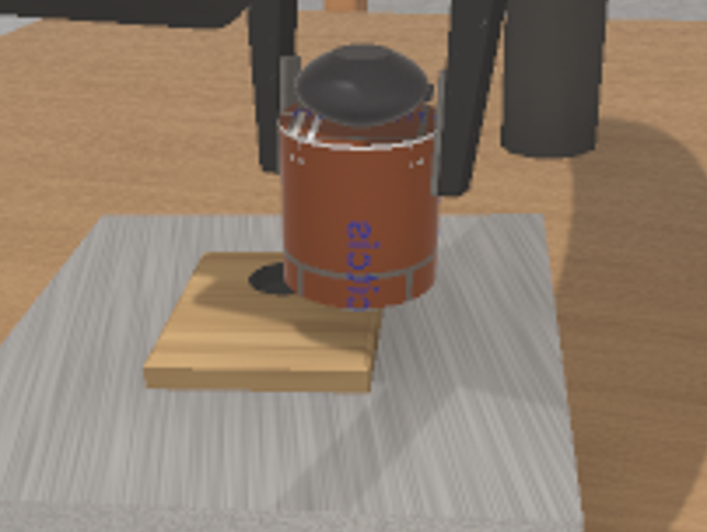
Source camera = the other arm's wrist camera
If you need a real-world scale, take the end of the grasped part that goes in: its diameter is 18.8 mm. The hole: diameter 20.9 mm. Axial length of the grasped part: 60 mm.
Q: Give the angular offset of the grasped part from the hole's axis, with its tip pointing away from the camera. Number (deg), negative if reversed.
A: 1.3

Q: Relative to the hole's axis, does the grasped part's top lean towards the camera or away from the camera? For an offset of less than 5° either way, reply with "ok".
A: ok

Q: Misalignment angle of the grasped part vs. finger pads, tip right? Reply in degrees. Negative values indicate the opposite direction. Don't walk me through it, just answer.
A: -2.7

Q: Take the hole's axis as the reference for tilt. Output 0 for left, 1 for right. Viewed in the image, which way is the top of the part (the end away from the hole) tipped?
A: 1

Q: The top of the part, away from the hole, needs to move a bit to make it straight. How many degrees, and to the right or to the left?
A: 2.4° to the left

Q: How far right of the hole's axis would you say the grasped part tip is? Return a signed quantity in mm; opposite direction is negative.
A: 18.7

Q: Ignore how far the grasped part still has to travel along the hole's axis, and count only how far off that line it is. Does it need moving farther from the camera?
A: Yes.

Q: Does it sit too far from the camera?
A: No.

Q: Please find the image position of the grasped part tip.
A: [359, 294]

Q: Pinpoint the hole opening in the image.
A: [287, 277]

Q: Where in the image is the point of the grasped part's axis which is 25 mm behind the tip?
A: [360, 200]

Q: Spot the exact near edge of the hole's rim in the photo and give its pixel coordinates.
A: [287, 294]

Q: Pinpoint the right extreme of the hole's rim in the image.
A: [325, 275]

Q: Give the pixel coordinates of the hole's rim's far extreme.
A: [287, 262]

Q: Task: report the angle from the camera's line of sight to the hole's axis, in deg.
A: 65.1

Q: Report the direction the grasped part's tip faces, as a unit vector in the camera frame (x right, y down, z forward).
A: [0.01, 0.84, 0.55]

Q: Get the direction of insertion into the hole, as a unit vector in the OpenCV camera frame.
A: [0.05, 0.85, 0.53]

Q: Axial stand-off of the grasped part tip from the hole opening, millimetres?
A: 5.2 mm

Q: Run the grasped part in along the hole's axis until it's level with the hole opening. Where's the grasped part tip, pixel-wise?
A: [360, 312]
